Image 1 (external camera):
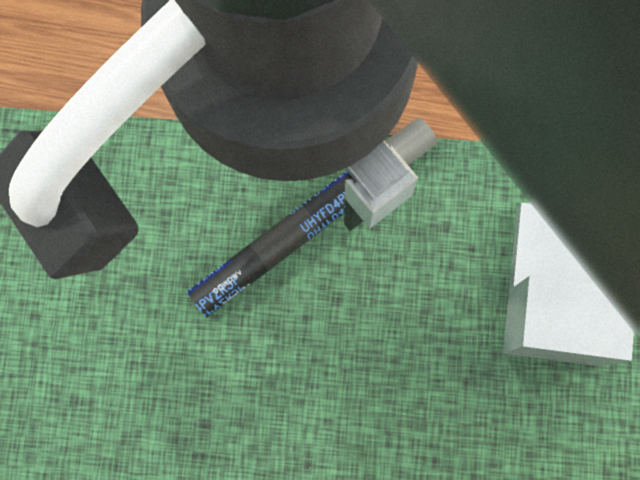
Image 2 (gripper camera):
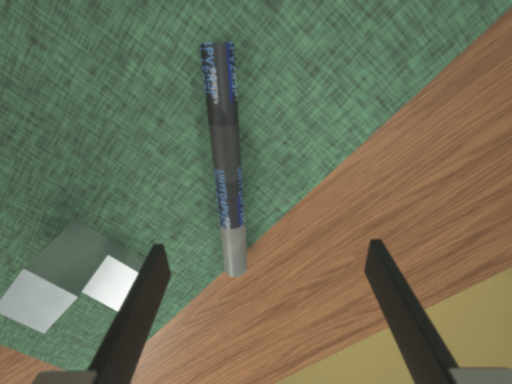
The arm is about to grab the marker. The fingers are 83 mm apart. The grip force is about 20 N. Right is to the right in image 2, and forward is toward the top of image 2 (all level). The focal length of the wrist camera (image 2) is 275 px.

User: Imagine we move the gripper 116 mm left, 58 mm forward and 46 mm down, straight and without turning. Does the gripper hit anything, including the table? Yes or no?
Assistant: No

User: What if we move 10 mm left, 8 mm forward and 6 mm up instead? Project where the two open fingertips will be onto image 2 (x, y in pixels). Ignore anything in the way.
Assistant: (134, 254) and (348, 250)

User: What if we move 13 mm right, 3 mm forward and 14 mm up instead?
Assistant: (189, 280) and (415, 276)

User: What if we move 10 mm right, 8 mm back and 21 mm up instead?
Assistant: (180, 316) and (409, 313)

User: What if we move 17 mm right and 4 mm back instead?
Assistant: (209, 267) and (405, 263)

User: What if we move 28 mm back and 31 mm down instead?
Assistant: (191, 259) and (338, 256)

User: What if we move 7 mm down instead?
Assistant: (172, 249) and (361, 244)

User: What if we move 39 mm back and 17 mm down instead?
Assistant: (188, 292) and (342, 290)

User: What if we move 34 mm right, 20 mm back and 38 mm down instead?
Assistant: (252, 241) and (398, 238)
